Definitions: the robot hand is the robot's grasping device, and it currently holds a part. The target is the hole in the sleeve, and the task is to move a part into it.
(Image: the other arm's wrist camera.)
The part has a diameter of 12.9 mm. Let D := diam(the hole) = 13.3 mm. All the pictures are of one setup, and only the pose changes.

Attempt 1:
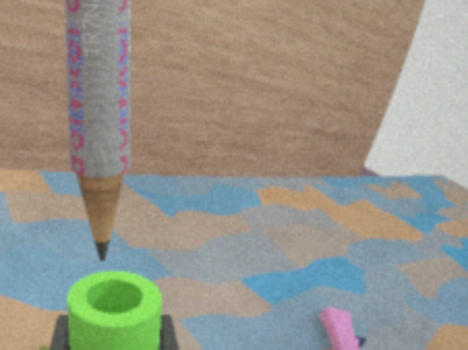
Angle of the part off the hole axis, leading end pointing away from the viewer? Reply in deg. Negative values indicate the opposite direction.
1
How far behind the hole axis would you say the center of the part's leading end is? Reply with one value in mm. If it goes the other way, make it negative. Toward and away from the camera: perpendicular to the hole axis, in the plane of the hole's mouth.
4.2
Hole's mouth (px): (114, 296)

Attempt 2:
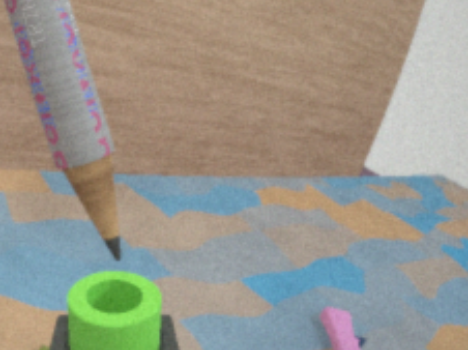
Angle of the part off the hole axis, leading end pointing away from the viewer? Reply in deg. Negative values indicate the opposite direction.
-9
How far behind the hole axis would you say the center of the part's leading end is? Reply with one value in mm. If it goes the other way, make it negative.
-1.4
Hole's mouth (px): (114, 296)

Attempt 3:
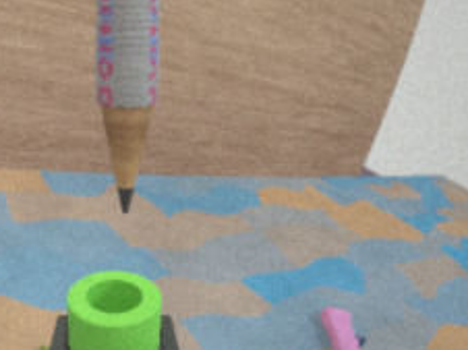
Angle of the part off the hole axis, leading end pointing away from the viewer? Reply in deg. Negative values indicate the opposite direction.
-6
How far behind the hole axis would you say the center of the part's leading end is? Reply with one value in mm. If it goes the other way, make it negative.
1.5
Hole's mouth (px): (114, 296)

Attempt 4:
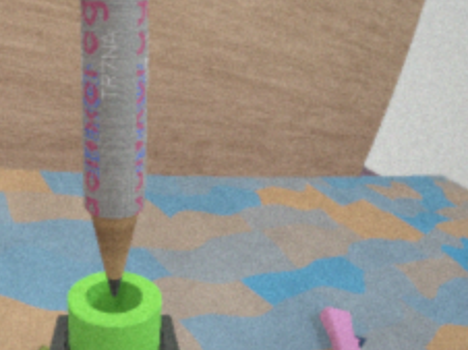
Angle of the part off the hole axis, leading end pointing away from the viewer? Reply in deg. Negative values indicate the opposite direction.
0
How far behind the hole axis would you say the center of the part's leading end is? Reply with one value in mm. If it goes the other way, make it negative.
0.0
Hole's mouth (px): (114, 296)

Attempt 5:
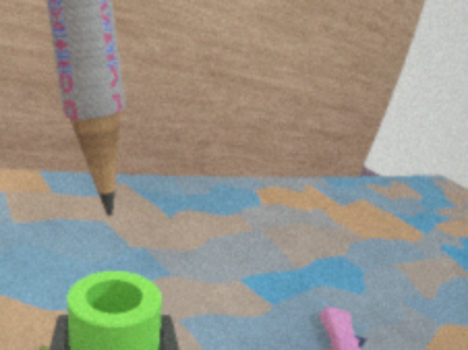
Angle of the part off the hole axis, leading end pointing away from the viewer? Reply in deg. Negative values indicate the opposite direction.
-2
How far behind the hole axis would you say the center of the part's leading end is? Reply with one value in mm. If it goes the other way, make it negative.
3.8
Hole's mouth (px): (114, 296)

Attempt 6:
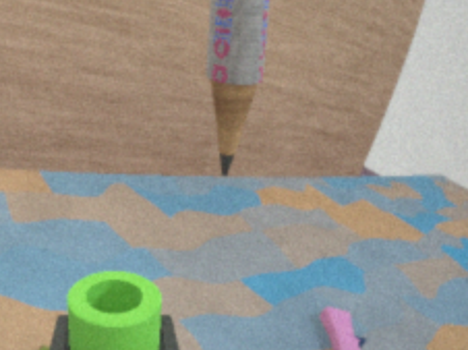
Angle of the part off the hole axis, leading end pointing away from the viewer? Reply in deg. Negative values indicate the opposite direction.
2
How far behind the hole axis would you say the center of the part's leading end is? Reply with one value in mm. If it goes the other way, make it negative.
16.9
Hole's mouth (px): (114, 296)

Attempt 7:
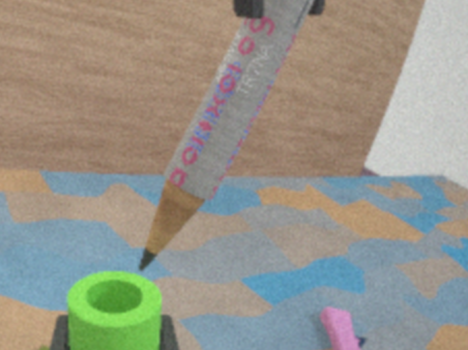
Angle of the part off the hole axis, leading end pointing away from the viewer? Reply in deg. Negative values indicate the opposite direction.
-9
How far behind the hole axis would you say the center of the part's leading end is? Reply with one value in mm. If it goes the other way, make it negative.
9.0
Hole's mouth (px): (114, 296)

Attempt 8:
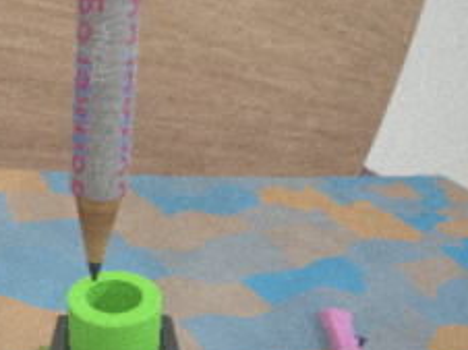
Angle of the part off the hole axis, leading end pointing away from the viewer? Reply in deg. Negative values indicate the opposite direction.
-2
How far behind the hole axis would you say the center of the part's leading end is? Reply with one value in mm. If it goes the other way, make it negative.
5.2
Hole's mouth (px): (114, 296)
